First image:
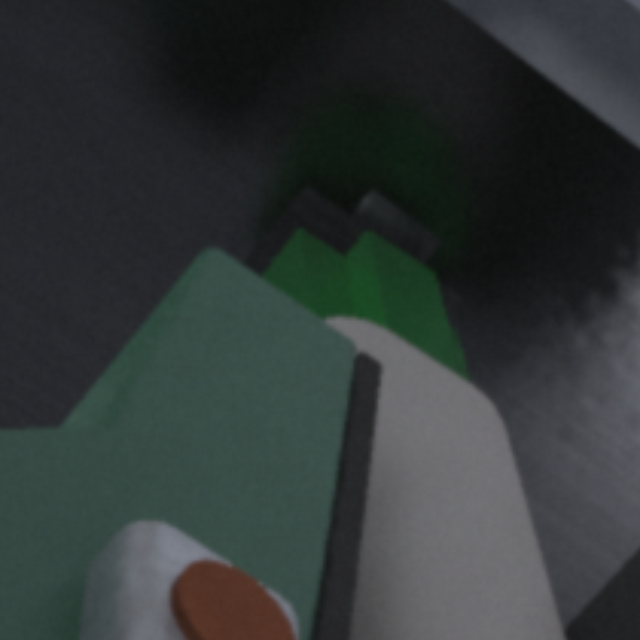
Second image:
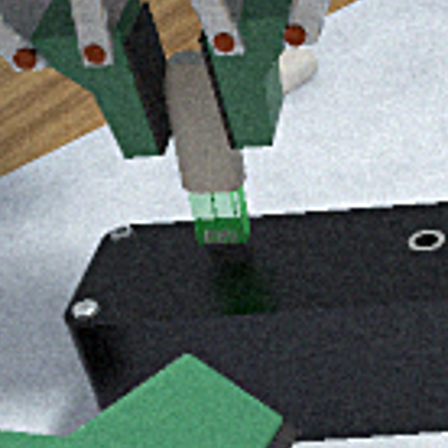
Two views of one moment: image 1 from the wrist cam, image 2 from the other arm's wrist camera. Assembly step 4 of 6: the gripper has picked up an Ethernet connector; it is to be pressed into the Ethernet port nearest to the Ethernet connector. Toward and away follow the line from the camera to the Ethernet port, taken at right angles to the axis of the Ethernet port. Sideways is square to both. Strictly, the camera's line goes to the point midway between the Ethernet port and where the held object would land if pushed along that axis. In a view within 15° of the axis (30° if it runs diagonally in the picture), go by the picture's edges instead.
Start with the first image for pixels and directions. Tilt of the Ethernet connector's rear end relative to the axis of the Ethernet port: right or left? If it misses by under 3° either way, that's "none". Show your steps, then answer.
Tip at (345, 320)
30 mm back along its center line: (386, 591)
If it were straight, that would be at (324, 596)
The difference has a component of 61.3 px right
At about 21.74 px/mm, that's 61.3 / 21.74 = 2.8 mm
Its rear end leans asin(2.8 / 30) = 5° that way, so its tip points left
Answer: right
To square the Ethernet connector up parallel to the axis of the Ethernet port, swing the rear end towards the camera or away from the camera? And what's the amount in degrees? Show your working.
Tip at (345, 320)
30 mm back along its center line: (386, 591)
If it were straight, that would be at (324, 596)
The difference has a component of 6.9 px towards the camera
At about 19.28 px/mm, that's 6.9 / 19.28 = 0.4 mm
Its rear end leans asin(0.4 / 30) = 1° that way, so its tip points away from the camera
Answer: away, 1°
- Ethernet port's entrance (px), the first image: (349, 284)
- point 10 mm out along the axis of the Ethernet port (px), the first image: (344, 355)
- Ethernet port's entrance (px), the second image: (229, 254)
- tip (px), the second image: (224, 238)
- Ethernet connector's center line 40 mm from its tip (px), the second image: (197, 85)
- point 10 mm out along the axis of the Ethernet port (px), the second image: (219, 220)
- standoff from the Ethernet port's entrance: 5.0 mm
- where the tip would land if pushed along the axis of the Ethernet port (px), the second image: (229, 255)
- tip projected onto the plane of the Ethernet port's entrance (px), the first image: (348, 286)
